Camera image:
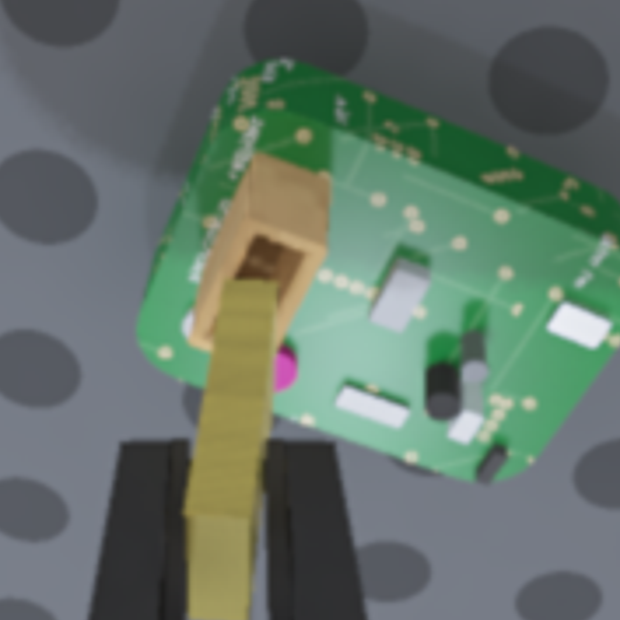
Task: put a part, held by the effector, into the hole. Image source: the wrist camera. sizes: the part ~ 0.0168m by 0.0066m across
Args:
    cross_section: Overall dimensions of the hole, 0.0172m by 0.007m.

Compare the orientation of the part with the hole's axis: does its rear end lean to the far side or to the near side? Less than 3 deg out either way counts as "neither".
neither

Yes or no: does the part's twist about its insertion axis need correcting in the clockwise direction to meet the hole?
Yes

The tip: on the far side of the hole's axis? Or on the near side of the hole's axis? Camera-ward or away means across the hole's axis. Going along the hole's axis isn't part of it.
Far side

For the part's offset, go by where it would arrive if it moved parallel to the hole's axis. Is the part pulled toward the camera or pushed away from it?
pushed

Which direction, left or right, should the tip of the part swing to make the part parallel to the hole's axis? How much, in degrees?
0 deg
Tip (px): x=250, y=334
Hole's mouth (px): x=255, y=297
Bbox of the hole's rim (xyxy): [206, 236, 306, 354]
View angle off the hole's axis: 36 deg
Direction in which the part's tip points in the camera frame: [0.10, -0.71, 0.70]
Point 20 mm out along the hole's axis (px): x=241, y=397
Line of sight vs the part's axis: 39 deg
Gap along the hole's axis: 6.5 mm
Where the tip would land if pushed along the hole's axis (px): x=254, y=303
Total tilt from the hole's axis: 1 deg
